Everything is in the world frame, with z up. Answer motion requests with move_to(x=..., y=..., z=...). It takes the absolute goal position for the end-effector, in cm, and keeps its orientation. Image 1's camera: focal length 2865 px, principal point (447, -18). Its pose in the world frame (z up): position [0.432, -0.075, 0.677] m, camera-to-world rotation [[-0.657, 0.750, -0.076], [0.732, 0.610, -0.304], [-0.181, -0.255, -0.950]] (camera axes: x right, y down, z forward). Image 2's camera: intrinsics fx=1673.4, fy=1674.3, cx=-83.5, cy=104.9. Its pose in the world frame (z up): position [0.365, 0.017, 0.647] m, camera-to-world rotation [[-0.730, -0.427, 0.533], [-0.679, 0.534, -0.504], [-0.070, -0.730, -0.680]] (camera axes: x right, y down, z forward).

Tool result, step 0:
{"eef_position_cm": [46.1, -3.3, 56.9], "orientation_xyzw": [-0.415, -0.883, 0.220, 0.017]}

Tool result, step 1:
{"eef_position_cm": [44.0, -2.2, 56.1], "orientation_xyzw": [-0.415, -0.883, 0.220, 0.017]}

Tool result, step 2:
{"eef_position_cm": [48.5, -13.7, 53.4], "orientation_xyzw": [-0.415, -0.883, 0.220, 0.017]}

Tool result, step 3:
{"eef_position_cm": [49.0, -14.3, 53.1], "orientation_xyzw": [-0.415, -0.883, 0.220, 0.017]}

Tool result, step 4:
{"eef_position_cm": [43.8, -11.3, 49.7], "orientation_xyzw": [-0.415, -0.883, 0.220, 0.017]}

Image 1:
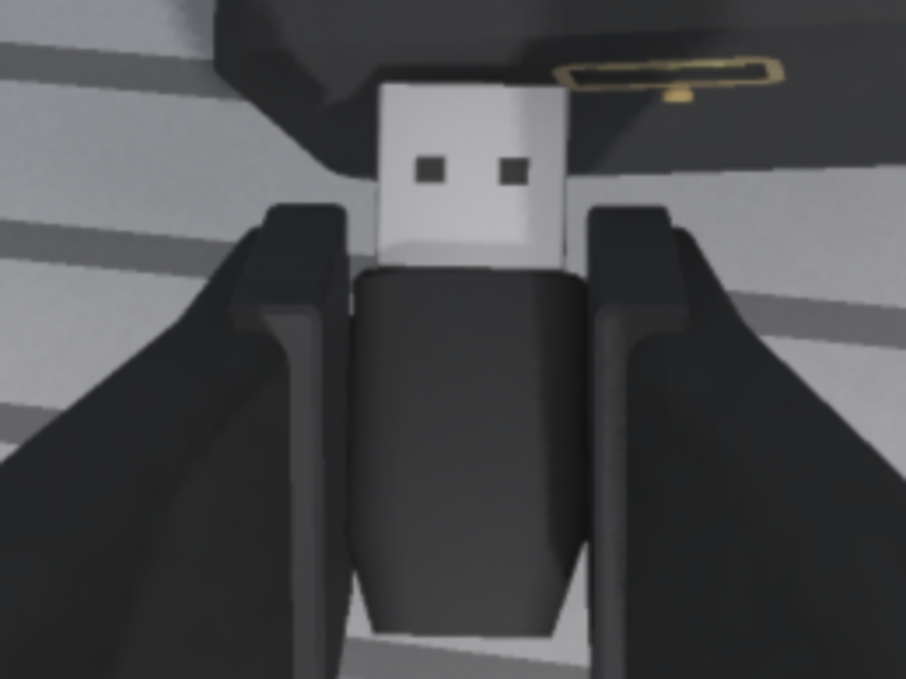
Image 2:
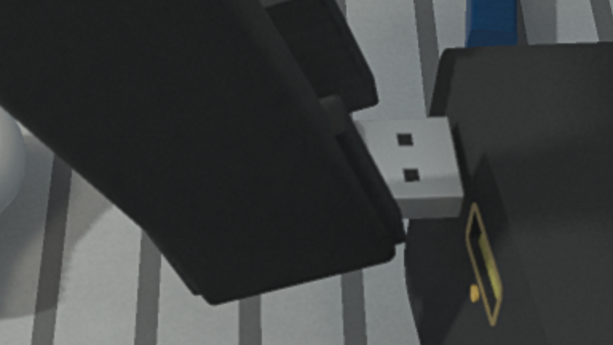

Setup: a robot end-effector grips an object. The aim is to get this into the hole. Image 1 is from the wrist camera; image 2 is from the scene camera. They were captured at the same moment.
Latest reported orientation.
[-0.415, -0.883, 0.220, 0.017]
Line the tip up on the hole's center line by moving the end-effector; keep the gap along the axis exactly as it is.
move_to(x=43.0, y=-10.4, z=49.3)
